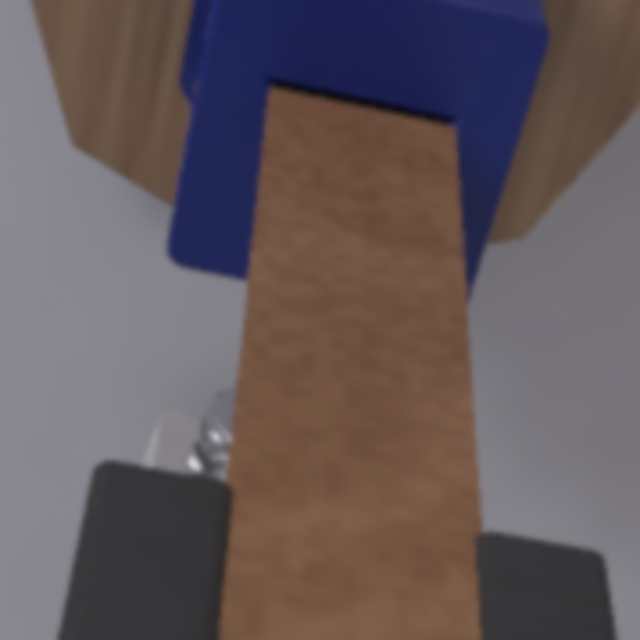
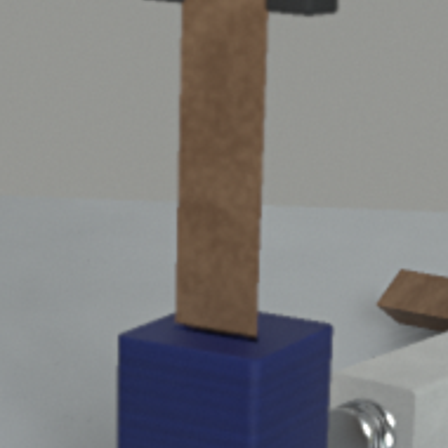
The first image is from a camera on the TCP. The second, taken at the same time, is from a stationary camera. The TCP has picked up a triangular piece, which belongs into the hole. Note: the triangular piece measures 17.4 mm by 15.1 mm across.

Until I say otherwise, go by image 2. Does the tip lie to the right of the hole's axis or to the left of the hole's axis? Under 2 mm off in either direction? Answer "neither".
neither
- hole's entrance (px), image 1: [350, 149]
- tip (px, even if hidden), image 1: [350, 153]
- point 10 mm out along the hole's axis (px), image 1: [349, 202]
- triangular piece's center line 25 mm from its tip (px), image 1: [346, 296]
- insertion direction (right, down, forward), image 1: [0.00, -0.57, 0.82]
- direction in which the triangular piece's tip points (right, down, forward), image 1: [0.00, -0.57, 0.82]
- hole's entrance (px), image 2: [228, 329]
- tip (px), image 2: [228, 325]
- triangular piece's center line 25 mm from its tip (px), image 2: [232, 194]
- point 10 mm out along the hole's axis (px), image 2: [229, 277]
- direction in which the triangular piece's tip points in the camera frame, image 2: [-0.06, 0.95, 0.32]
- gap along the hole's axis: 1 mm
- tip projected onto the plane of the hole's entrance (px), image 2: [228, 329]
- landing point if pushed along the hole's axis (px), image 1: [350, 149]
